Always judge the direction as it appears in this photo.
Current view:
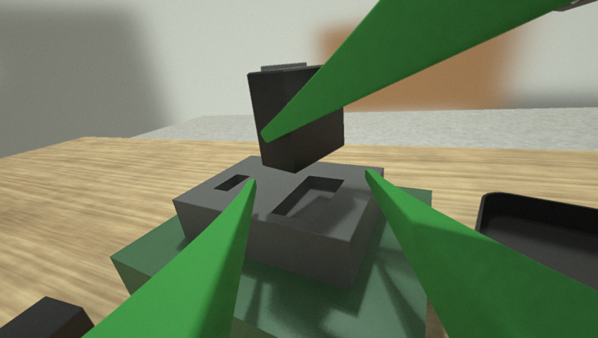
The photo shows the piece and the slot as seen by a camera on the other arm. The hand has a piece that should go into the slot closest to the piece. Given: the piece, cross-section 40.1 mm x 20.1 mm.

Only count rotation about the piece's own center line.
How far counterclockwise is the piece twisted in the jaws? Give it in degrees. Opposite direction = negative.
-13
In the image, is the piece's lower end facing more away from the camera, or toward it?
Away
